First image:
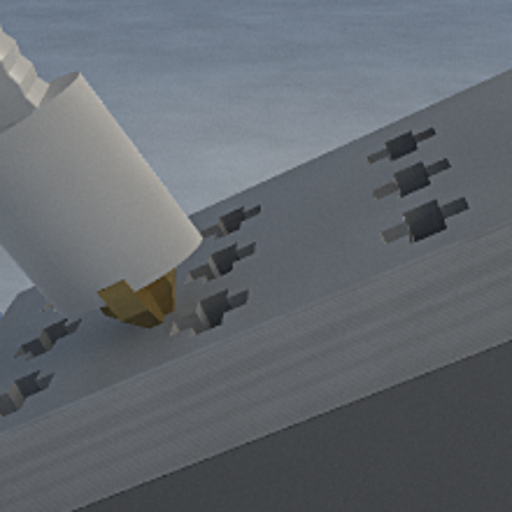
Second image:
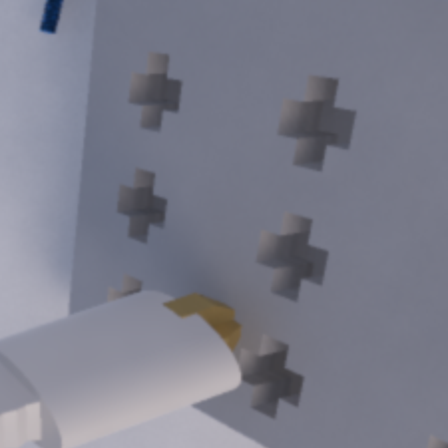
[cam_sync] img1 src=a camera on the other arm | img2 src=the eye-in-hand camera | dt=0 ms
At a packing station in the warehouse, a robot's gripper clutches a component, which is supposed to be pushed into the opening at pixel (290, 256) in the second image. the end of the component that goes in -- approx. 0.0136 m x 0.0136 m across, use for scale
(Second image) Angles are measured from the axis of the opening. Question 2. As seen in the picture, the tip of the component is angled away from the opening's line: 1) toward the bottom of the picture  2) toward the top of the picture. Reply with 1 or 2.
2
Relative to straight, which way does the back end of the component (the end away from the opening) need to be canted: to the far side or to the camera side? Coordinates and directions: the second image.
Camera side
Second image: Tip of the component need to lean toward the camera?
No
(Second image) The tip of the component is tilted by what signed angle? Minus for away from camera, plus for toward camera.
+9.2°
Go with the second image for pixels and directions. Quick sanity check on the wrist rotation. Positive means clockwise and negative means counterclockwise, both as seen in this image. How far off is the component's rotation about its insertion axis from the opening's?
6.9°
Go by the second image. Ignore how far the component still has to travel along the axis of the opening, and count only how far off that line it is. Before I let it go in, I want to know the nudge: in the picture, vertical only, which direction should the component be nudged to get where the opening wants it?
Up
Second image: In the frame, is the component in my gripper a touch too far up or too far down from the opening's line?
down
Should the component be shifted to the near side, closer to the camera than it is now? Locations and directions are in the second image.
Yes
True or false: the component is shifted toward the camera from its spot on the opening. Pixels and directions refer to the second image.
False
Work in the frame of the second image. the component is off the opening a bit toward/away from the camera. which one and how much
away, 15.3 mm
